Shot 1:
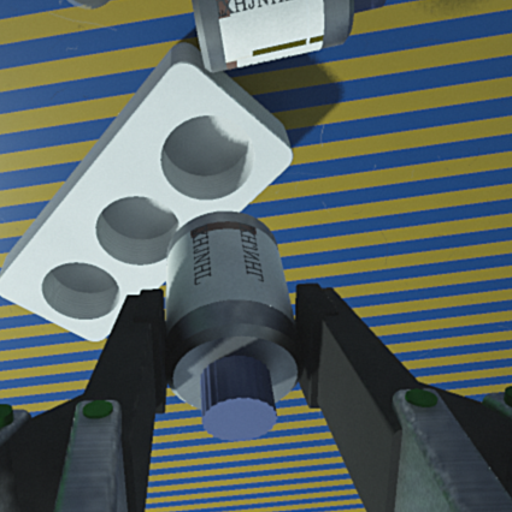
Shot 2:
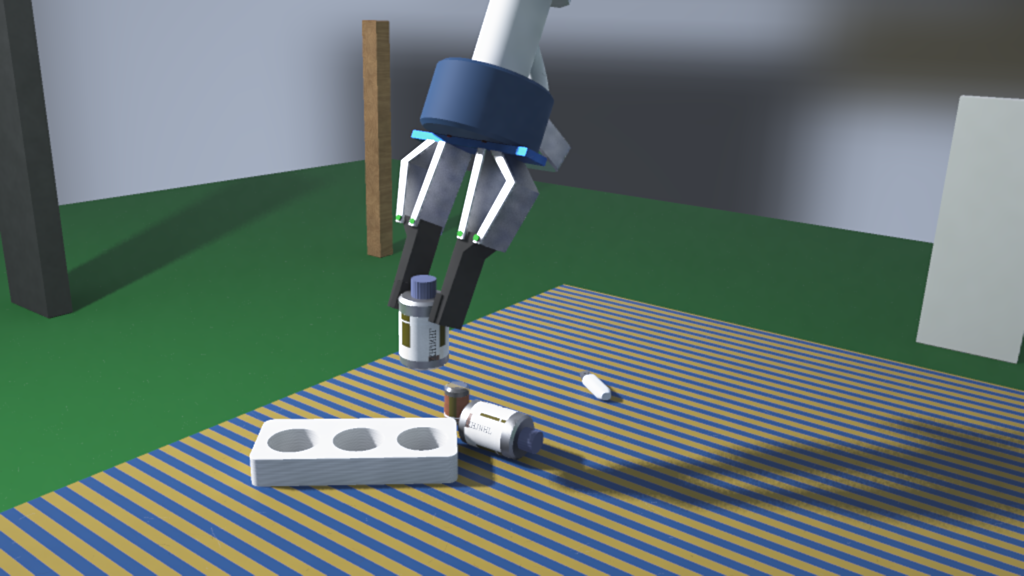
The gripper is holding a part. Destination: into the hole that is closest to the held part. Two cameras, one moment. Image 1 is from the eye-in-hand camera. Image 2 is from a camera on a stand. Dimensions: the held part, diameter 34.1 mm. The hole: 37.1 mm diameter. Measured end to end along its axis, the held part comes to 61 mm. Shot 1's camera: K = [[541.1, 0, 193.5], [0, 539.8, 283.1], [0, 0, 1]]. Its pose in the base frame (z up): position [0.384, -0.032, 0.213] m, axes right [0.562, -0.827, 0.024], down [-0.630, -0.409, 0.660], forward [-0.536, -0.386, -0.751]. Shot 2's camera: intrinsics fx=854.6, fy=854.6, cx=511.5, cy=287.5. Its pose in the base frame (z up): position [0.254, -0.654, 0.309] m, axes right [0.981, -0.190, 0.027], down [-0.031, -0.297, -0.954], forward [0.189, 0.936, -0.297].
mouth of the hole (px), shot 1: [207, 160]
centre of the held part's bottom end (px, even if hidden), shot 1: [221, 252]
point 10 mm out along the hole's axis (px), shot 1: [208, 173]
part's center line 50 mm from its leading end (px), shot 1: [235, 382]
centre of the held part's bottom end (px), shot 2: [424, 361]
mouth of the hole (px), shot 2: [422, 438]
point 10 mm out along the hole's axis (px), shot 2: [422, 425]
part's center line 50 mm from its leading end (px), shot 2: [423, 293]
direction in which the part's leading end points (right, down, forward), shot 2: [-0.02, 0.95, 0.31]
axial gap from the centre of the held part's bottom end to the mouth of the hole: 59.8 mm
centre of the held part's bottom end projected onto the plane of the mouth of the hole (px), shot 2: [424, 439]
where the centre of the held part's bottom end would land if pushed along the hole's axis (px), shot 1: [212, 159]
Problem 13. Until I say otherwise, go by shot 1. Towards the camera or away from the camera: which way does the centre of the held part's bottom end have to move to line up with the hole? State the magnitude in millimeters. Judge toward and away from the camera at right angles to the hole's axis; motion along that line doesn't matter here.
away, 0.3 mm
